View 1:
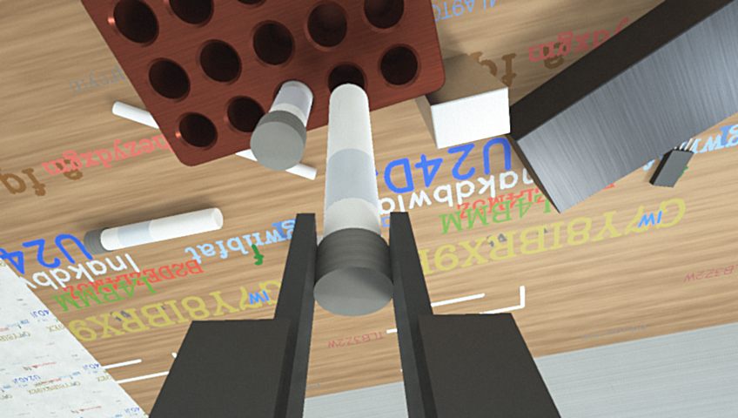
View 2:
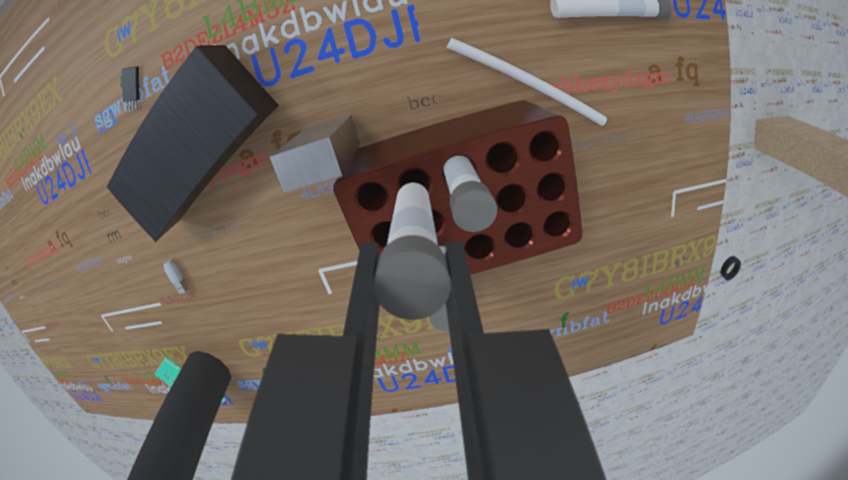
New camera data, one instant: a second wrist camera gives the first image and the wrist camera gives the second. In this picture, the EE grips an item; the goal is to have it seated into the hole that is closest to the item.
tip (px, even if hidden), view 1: (348, 101)
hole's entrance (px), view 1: (346, 84)
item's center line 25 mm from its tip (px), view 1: (349, 136)
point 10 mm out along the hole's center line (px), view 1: (346, 90)
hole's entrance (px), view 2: (414, 184)
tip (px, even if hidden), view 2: (413, 198)
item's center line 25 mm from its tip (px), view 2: (412, 212)
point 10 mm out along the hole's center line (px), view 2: (415, 192)
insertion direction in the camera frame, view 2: [-0.04, -0.47, 0.88]
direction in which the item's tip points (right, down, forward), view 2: [-0.03, -0.33, 0.94]
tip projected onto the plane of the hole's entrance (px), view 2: (412, 183)
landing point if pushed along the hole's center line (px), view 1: (348, 86)

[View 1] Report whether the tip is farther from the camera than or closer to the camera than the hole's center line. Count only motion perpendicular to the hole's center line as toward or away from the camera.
farther

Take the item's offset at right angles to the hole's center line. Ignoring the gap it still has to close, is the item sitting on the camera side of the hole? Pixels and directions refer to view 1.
No

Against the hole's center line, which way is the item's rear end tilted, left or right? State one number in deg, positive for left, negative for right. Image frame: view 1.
-1

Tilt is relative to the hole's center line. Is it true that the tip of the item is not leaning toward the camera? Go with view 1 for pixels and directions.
No

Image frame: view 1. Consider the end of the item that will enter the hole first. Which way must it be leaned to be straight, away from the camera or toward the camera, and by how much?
Away from the camera, 9°

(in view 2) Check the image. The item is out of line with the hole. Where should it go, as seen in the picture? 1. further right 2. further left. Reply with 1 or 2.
1

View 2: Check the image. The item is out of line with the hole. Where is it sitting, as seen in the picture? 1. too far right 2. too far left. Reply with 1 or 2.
2
